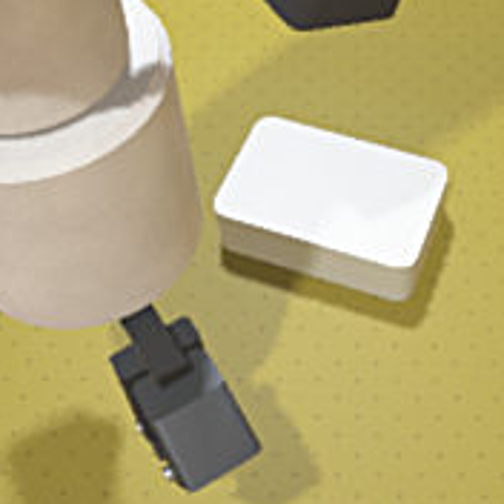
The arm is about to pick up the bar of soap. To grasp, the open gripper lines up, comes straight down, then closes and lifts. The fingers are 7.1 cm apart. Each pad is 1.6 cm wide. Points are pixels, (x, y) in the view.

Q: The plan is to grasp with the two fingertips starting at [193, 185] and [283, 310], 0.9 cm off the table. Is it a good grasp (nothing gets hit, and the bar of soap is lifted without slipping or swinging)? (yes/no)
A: no
